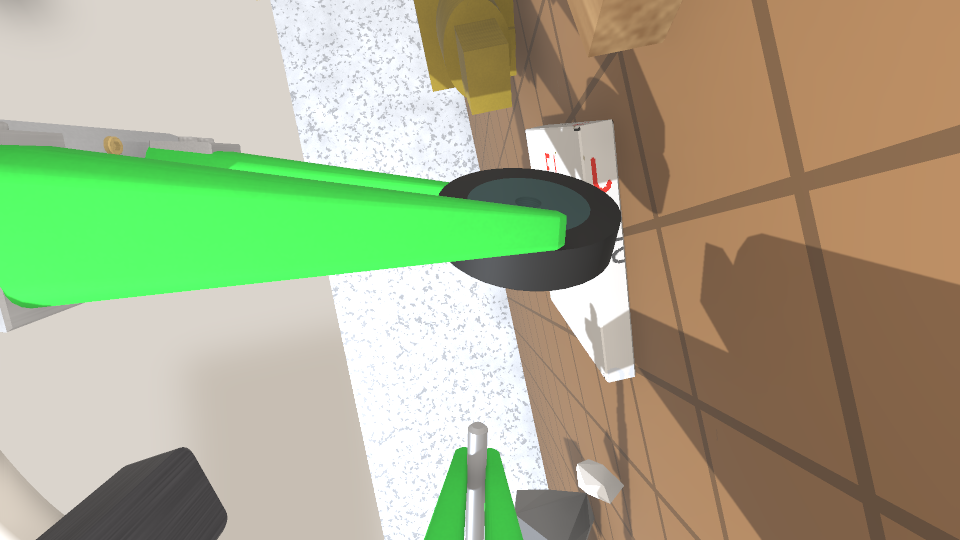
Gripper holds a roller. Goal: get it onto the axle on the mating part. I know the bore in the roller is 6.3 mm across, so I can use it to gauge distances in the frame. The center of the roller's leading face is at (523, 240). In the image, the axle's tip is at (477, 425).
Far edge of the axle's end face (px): (478, 421)
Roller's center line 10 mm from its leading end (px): (527, 204)
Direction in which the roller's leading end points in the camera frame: [-0.04, 0.82, 0.57]
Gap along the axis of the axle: 53.4 mm
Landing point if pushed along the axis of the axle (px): (513, 426)
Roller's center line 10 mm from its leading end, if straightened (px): (525, 200)
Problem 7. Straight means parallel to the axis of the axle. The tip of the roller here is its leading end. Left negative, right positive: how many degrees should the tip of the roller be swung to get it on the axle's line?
2°
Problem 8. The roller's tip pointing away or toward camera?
away
